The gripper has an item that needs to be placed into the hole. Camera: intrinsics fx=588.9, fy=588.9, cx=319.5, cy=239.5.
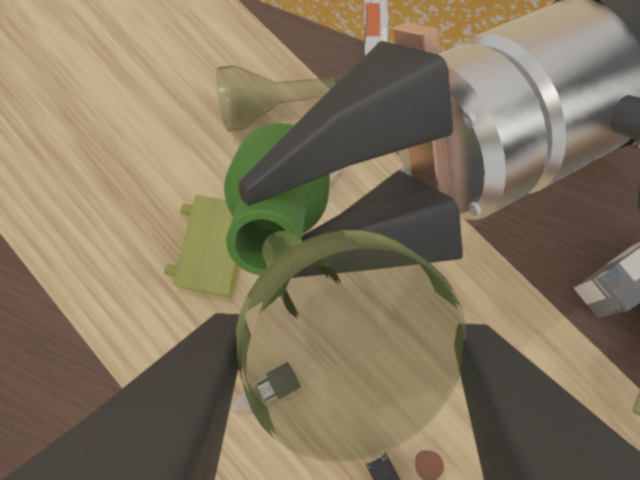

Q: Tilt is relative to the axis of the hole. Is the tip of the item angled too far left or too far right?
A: Too far left
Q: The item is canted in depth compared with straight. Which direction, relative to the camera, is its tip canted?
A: Away from the camera
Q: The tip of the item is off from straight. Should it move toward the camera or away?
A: toward
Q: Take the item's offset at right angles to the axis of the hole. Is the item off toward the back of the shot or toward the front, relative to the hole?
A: Toward the front
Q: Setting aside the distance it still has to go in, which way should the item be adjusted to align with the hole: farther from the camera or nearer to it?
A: Farther
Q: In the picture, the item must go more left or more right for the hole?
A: More left
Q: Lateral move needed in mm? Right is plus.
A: -6 mm
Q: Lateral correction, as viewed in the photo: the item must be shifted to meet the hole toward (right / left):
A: Left
